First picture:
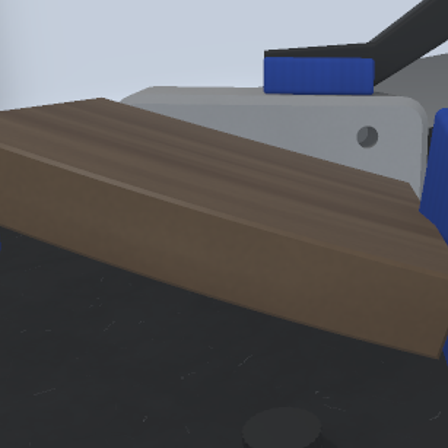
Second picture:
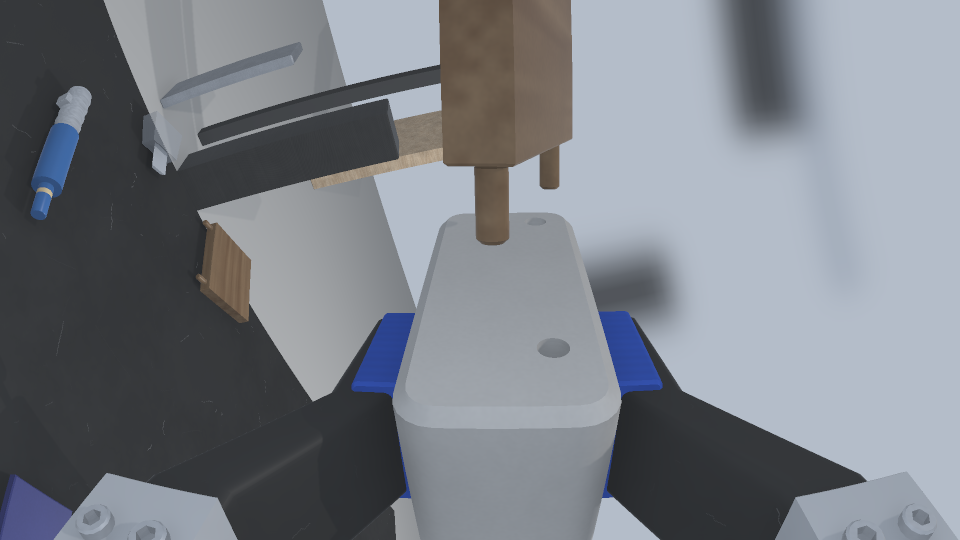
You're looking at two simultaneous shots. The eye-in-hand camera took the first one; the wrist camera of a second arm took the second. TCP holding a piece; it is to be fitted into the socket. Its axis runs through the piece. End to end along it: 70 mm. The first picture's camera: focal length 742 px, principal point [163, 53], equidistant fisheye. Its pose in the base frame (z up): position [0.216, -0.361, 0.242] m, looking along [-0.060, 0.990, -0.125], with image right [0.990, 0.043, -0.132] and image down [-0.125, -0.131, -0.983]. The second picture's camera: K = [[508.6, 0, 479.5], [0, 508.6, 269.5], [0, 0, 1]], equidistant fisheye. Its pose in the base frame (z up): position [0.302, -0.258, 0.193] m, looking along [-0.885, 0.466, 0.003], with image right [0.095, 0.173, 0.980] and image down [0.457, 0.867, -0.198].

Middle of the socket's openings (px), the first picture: [257, 136]
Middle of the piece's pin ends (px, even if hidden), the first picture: [252, 156]
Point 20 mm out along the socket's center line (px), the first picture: [264, 148]
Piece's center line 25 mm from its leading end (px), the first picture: [235, 175]
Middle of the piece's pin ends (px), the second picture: [528, 208]
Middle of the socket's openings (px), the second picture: [542, 270]
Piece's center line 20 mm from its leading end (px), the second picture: [527, 89]
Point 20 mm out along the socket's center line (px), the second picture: [544, 159]
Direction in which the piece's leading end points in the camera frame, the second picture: [0.02, 0.95, 0.31]
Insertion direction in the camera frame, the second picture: [0.03, 0.89, 0.46]
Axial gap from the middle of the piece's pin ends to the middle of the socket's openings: 1.1 cm
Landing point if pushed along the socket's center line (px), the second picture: [527, 266]
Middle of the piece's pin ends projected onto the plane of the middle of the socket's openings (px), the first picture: [249, 149]
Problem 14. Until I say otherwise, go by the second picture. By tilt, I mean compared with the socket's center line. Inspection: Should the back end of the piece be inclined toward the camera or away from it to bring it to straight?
The back end should be inclined 10° toward the camera.
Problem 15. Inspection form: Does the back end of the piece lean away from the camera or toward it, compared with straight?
The back end leans 10° away from the camera.
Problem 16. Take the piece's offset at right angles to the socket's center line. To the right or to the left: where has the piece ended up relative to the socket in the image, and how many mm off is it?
To the left, 3 mm
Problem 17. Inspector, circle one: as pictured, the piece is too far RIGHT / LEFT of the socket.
Left
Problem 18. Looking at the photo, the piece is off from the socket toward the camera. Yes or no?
No
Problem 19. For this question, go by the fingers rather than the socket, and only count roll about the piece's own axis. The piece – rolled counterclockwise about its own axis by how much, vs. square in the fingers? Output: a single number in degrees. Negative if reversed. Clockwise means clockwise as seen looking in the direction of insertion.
-14
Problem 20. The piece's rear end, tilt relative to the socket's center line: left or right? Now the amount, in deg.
0°
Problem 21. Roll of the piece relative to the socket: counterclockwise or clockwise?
Clockwise
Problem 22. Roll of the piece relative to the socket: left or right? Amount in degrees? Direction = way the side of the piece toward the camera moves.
Left, 14°
